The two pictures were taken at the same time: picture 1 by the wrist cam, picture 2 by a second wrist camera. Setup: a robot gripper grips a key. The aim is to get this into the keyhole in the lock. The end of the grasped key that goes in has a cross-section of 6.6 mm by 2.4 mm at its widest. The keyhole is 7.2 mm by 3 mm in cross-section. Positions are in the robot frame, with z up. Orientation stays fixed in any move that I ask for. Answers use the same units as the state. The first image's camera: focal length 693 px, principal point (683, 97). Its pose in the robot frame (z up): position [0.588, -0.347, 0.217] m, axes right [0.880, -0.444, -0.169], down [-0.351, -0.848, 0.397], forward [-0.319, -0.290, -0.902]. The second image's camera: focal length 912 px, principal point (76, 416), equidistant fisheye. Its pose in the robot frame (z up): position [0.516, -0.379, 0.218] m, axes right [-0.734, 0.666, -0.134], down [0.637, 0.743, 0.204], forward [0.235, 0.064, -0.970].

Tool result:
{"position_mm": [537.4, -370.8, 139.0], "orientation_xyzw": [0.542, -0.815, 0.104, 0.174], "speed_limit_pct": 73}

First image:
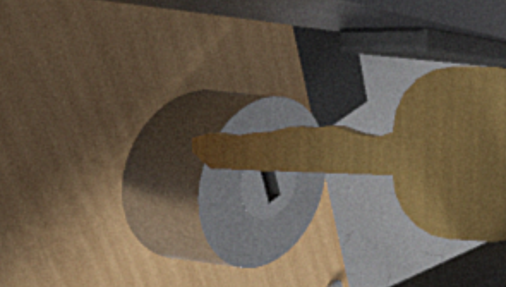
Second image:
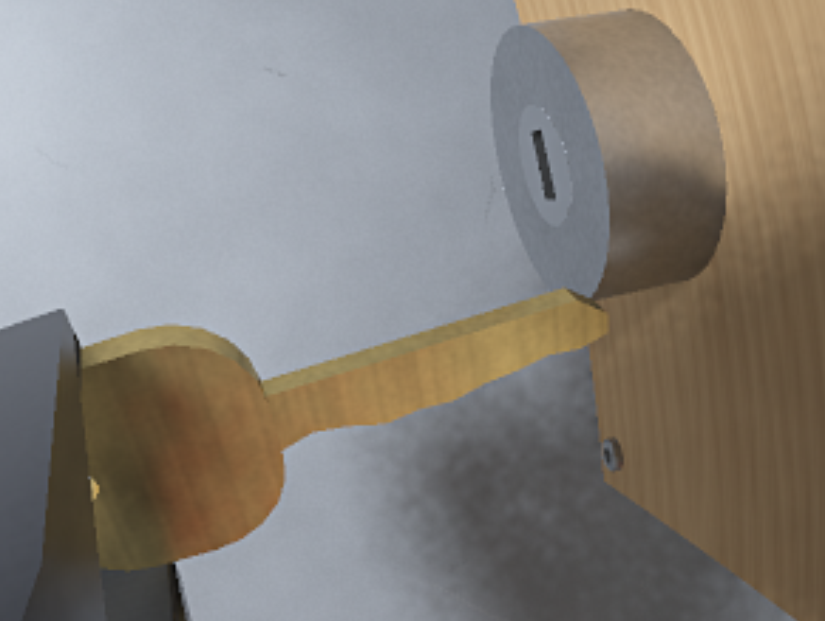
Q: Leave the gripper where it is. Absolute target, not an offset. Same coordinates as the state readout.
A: [537.4, -370.8, 139.0]
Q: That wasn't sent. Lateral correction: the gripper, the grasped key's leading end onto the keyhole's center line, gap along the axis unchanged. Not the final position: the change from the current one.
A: [-6.5, -12.3, -12.8]
